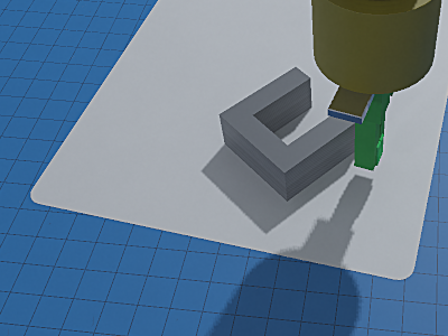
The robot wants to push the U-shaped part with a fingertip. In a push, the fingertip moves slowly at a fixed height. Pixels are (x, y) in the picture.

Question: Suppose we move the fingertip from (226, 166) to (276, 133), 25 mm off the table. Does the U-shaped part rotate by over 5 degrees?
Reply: No.

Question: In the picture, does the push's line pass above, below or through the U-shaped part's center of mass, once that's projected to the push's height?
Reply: Through it

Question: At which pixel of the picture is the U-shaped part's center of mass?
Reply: (285, 135)

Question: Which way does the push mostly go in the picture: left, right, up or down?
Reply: right
